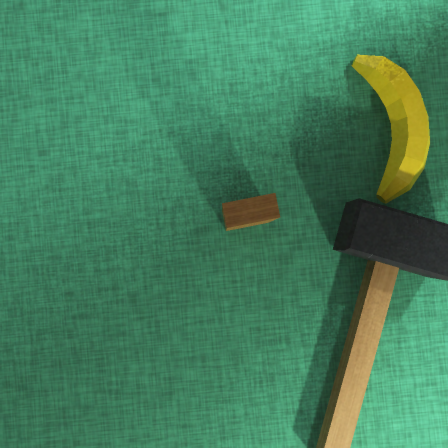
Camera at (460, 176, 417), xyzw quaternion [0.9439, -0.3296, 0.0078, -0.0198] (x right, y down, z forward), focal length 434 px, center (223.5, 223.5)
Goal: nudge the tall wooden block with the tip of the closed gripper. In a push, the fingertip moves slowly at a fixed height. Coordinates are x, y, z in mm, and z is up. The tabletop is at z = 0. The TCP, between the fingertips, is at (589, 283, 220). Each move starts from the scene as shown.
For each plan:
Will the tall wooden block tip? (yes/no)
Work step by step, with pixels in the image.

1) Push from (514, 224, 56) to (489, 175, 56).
Center of mass: (247, 214)
Path: (238, 157) to (251, 221)
The push is 56 mm up, and the edge of the base is 10 mm past the center of mass.
Tipping takes table friction over about 0.2, and most tables have more.
Answer: yes

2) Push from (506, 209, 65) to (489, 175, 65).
Center of mass: (247, 214)
Path: (242, 175) to (251, 221)
The push is 65 mm up, and the edge of the base is 10 mm past the center of mass.
Tipping takes table friction over about 0.2, and most tables have more.
Answer: yes
